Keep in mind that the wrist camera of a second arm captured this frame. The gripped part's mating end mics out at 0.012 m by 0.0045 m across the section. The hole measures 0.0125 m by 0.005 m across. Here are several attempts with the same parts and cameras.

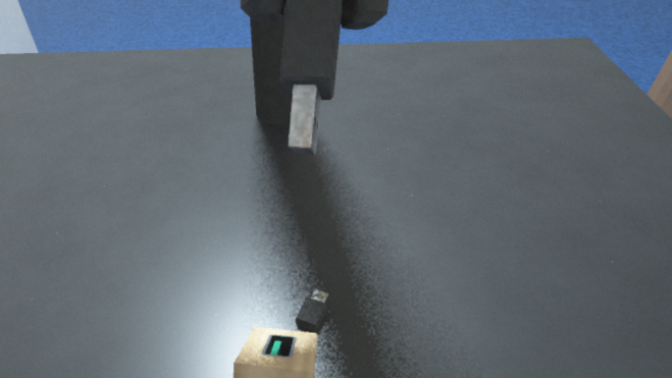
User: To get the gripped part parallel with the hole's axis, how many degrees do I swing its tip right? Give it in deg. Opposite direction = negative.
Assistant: 2

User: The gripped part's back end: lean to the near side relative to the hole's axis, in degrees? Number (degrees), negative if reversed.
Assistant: -1

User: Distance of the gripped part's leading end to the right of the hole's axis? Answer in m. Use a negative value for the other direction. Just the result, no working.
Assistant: 0.0023

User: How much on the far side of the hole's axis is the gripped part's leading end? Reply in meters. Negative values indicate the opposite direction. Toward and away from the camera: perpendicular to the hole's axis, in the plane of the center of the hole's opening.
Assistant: 0.0017

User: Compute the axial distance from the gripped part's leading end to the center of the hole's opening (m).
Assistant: 0.0411 m

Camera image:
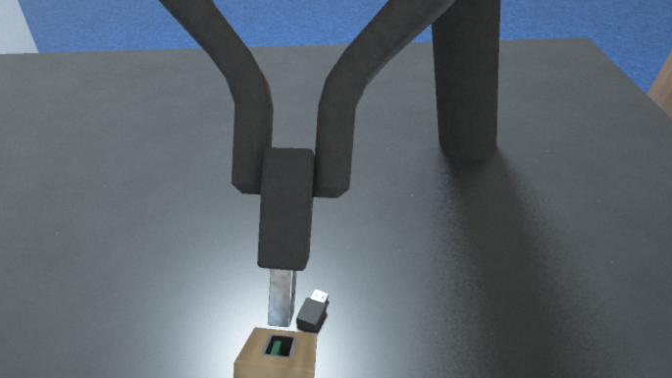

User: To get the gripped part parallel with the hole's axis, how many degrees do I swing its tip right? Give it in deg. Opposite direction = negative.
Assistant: 0

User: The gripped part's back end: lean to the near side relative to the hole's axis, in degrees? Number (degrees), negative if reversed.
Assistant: 0

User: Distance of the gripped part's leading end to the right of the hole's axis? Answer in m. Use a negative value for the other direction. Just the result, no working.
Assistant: 0.0000

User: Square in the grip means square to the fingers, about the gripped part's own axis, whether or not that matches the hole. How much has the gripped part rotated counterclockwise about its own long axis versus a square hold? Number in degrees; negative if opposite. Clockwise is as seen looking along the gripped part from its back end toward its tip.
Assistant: 0

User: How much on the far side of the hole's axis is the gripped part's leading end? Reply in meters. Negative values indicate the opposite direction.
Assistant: 0.0000

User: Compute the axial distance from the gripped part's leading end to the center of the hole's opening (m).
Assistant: 0.0059 m

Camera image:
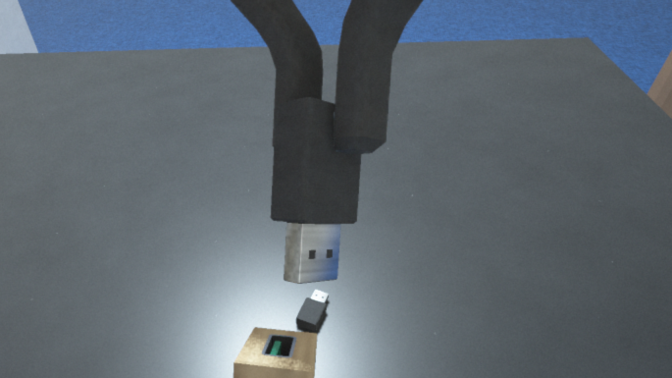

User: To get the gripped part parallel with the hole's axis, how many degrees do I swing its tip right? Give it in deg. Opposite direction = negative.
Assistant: 0

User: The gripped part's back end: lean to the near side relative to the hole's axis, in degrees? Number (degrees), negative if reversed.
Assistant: -2

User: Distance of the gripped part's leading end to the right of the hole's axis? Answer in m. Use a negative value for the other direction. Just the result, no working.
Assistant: 0.0056

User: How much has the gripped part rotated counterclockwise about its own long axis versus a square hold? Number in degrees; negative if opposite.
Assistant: 0

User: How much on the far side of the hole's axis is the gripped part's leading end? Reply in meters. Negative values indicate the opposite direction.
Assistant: -0.0006

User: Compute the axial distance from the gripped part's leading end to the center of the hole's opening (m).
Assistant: 0.0148 m

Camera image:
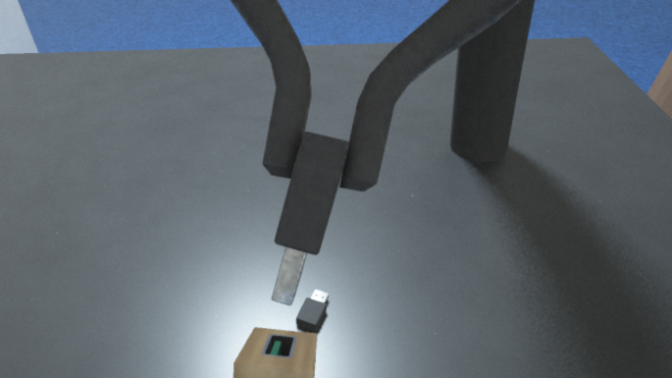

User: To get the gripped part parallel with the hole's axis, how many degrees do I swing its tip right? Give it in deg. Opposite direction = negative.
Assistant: 12

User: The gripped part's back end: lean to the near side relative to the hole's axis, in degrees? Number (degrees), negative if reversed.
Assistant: 0

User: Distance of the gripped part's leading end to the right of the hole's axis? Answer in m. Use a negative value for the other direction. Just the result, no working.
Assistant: 0.0002

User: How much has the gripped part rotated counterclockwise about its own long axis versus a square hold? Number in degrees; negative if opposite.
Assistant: 0

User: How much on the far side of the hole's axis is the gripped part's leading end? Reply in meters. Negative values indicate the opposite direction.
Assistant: 0.0047

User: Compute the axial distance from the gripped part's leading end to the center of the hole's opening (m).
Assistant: 0.0094 m
